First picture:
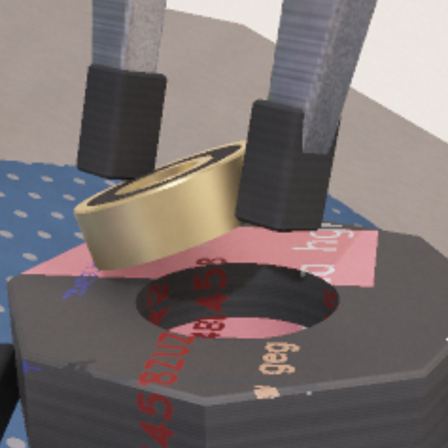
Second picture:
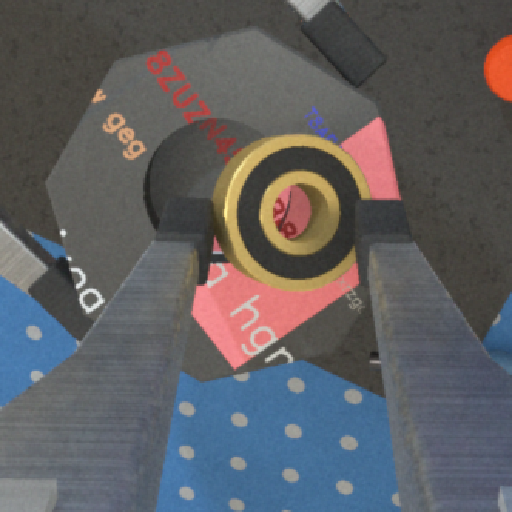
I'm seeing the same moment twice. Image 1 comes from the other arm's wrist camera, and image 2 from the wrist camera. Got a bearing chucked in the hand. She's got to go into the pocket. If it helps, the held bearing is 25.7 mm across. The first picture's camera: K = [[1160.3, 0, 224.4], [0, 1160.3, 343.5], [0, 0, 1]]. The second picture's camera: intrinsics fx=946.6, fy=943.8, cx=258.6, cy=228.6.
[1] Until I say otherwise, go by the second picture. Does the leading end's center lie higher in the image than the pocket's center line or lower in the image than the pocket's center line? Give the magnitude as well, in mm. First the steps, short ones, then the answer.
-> Leading end at (284, 211), pocket at (217, 192)
Gap along the axis ≈ 5.6 mm
Pushed straight in, it lands at (283, 205)
Its miss has a component of 12.9 px down in the image
Scale that way ≈ 5.61 px/mm
Offset = 12.9 / 5.61 = 2.3 mm
Final answer: Lower, 2.3 mm

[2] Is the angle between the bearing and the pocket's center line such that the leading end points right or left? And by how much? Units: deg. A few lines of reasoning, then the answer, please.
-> Leading end at (284, 211)
10 mm back along its center line: (305, 213)
If it were straight, that would be at (284, 222)
The difference has a component of 20.8 px right
At about 6.27 px/mm, that's 20.8 / 6.27 = 3.3 mm
Its rear end leans asin(3.3 / 10) = 19° that way, so its leading end points left
Final answer: Left, 19°

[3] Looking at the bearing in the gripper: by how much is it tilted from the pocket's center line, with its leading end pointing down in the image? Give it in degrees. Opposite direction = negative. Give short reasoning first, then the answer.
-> Leading end at (284, 211)
10 mm back along its center line: (305, 213)
If it were straight, that would be at (284, 222)
The difference has a component of 8.0 px up in the image
At about 6.14 px/mm, that's 8.0 / 6.14 = 1.3 mm
Its rear end leans asin(1.3 / 10) = 7° that way, so its leading end points down in the image
Final answer: 7

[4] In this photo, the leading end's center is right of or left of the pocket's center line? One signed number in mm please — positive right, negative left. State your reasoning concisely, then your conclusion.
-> Leading end at (284, 211), pocket at (217, 192)
Gap along the axis ≈ 5.6 mm
Pushed straight in, it lands at (283, 205)
Its miss has a component of 66.5 px right
Scale that way ≈ 5.7 px/mm
Offset = 66.5 / 5.7 = 11.7 mm
Final answer: 11.7

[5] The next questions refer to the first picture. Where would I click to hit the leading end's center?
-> (185, 232)

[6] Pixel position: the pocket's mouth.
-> (237, 298)

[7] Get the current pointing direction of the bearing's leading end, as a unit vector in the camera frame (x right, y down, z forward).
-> [0.35, 0.90, 0.25]

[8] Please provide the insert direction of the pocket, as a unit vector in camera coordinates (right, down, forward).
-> [0.02, 0.91, 0.41]

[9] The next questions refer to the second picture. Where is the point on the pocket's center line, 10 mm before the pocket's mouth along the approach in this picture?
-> (213, 202)

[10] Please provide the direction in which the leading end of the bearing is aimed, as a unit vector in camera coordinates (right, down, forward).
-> [-0.32, -0.06, 0.95]

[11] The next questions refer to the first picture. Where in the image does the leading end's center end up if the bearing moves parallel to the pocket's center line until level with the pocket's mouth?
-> (187, 271)
